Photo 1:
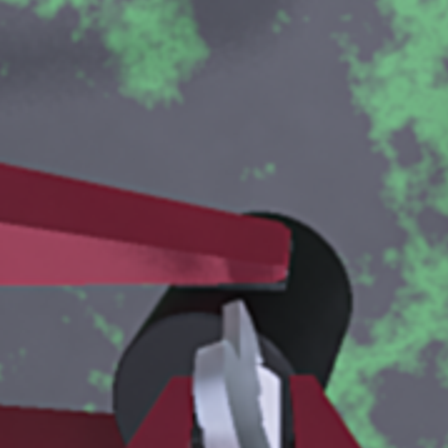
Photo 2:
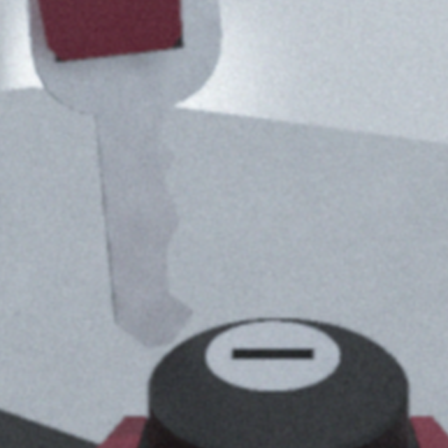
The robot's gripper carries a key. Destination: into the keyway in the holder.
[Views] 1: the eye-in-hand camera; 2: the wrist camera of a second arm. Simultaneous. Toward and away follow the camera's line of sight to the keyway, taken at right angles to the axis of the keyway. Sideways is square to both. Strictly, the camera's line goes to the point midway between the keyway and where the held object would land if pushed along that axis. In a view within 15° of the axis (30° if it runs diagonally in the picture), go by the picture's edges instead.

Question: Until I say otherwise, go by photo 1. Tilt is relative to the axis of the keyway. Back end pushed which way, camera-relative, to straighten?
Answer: Away from the camera.
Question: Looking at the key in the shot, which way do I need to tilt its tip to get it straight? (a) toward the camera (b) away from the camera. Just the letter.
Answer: a
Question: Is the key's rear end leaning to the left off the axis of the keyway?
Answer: No
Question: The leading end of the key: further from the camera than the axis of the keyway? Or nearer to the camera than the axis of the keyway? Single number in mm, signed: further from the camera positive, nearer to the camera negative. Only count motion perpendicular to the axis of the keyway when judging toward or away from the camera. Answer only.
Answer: -12.0
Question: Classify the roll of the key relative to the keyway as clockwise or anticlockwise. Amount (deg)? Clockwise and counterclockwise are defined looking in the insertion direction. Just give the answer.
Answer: Anticlockwise, 19°
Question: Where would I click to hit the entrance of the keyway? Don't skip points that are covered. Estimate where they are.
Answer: [242, 412]
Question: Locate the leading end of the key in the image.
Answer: [243, 326]
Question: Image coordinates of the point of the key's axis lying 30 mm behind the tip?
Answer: [244, 428]
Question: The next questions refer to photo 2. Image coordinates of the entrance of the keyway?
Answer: [272, 354]
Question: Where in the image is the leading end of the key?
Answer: [157, 344]
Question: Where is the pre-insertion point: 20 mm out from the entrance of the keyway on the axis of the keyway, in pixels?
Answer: [272, 184]
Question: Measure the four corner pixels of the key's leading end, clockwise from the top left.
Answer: [144, 344], [167, 340], [171, 343], [148, 348]
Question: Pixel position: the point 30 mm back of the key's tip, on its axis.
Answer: [131, 77]
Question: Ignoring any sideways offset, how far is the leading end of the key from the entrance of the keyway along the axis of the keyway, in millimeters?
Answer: 0.9 mm
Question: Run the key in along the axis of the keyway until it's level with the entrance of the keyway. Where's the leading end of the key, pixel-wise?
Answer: [157, 351]
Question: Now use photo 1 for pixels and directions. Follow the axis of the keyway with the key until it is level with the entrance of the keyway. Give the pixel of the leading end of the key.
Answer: [245, 322]
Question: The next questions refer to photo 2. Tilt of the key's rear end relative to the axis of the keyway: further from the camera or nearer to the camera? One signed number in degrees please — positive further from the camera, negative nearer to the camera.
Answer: 15
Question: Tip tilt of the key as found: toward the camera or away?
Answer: As found, the tip is tilted 15° toward the camera.
